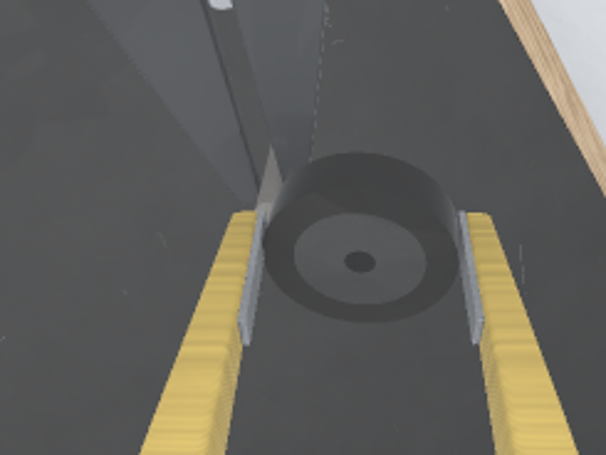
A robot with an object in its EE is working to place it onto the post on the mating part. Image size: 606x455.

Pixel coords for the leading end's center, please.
(364,224)
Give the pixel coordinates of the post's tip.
(267,214)
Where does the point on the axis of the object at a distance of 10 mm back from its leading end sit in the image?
(360,257)
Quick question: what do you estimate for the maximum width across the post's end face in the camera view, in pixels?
26
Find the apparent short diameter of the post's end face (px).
22
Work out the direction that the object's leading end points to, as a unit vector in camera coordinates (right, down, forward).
[0.06, -0.69, 0.72]
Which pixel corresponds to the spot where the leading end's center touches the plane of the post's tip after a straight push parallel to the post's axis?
(363,210)
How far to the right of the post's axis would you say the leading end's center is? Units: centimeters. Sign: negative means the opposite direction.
2.18
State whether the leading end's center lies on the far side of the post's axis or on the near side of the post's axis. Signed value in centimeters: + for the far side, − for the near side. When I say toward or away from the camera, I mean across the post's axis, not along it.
-0.26
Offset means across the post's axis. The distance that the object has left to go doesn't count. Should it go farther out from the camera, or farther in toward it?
Farther out from the camera, 2.6 mm.
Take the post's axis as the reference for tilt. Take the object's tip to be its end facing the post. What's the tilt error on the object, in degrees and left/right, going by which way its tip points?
6° right
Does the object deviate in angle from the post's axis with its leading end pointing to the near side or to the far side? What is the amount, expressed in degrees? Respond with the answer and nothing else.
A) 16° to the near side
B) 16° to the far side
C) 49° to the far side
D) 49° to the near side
A
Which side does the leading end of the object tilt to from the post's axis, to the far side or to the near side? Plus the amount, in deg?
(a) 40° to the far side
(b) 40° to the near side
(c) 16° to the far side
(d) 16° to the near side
d
